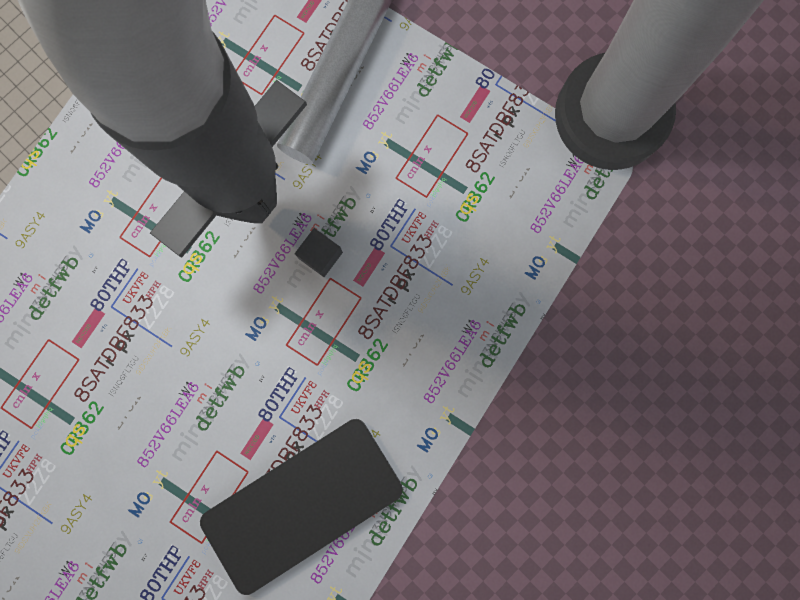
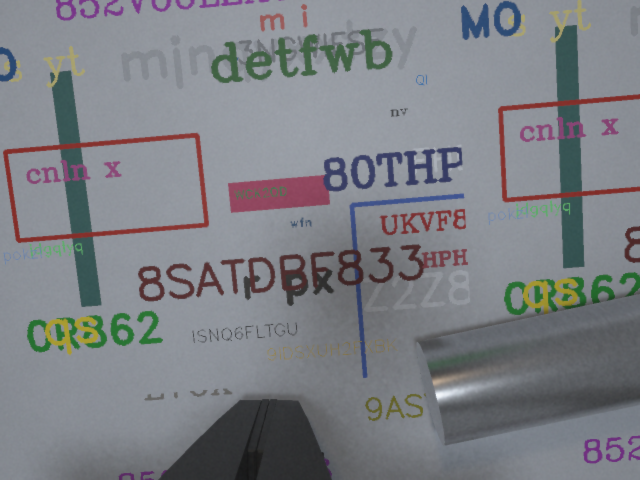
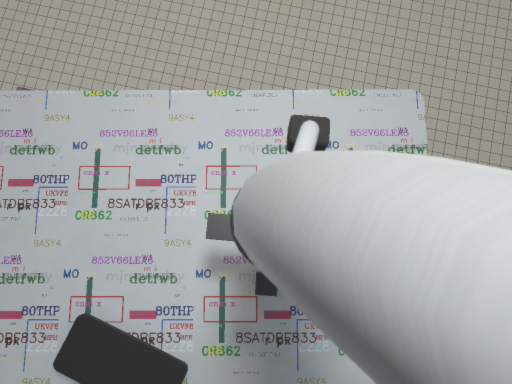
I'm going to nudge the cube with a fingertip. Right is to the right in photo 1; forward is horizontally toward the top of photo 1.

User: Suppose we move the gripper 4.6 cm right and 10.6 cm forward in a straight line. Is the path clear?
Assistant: No
